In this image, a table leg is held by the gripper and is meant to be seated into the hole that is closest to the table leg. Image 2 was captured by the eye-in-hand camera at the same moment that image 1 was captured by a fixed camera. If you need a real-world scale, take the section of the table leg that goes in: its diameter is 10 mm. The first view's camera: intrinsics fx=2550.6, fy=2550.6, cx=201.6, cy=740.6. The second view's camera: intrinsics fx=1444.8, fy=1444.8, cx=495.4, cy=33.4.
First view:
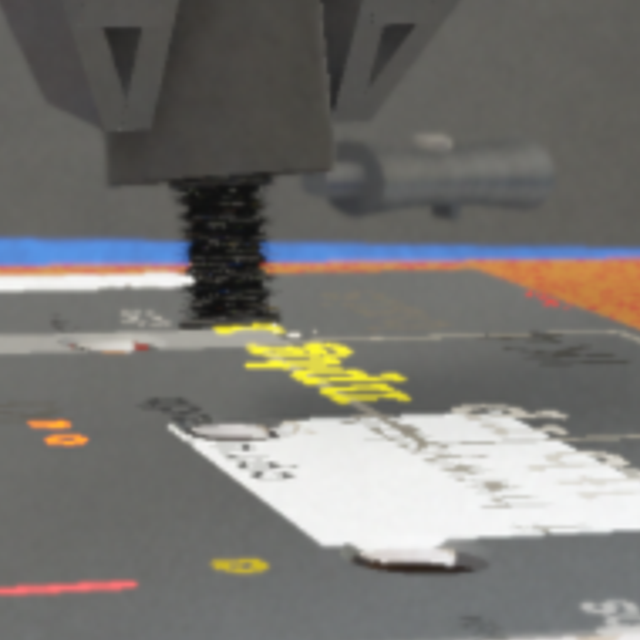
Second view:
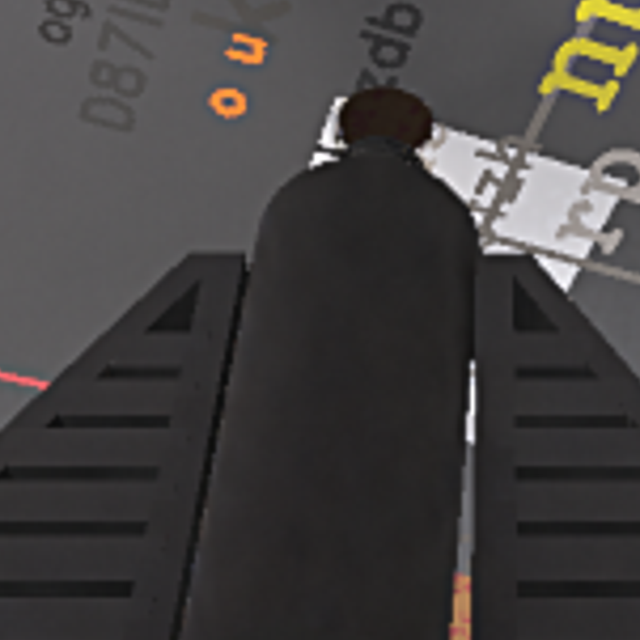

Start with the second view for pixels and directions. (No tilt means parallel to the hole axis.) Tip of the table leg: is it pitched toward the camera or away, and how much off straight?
Away, 8.6°

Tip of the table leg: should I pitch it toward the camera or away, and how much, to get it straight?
Toward, 8.6°

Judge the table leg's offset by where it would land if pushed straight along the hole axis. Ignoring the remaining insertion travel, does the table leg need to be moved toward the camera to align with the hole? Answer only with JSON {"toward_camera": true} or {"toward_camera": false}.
{"toward_camera": false}

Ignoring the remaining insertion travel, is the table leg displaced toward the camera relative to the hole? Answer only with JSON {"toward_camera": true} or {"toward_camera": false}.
{"toward_camera": true}
